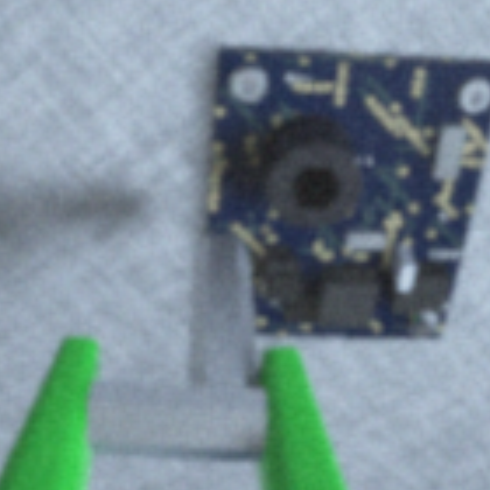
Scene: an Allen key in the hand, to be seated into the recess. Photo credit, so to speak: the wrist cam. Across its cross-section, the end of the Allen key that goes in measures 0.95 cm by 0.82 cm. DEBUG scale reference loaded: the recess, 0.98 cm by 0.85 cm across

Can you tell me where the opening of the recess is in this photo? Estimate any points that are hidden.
(314, 188)

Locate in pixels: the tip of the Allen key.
(221, 254)

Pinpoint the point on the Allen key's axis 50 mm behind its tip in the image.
(224, 443)

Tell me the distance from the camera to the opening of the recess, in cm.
14.7 cm

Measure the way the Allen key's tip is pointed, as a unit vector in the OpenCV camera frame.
[0.02, -0.24, 0.97]

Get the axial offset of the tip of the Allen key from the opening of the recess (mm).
5.8 mm

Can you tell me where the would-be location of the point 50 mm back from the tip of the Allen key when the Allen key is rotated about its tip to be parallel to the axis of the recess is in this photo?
(221, 485)

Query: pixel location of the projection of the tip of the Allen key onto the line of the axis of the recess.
(318, 206)

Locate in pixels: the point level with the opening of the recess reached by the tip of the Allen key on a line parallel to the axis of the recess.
(220, 235)

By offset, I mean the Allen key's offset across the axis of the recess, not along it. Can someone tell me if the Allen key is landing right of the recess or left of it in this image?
It's landing left of it.

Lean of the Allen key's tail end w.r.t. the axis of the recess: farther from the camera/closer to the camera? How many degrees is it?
closer, 8.7°

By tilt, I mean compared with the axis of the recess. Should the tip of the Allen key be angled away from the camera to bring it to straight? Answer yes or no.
no

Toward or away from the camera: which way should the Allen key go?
Toward the camera

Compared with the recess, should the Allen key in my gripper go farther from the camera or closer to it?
It should go closer to the camera.

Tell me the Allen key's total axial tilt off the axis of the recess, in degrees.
8.8°
